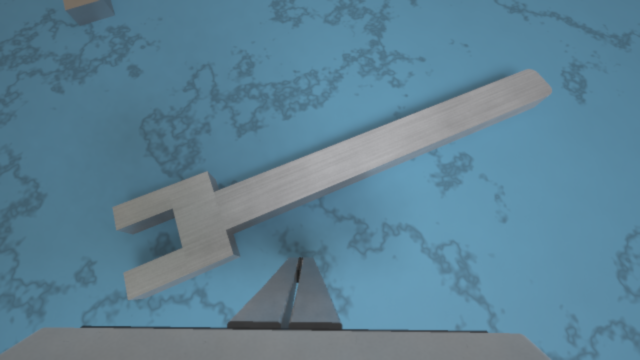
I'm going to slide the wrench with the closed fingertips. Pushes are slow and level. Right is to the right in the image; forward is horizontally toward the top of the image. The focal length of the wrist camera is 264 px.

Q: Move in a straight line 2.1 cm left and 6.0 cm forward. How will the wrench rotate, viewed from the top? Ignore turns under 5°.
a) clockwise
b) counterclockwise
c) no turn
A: a

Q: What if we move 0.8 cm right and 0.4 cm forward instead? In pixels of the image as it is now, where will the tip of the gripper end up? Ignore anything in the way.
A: [315, 255]

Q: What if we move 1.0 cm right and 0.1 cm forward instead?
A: [319, 260]
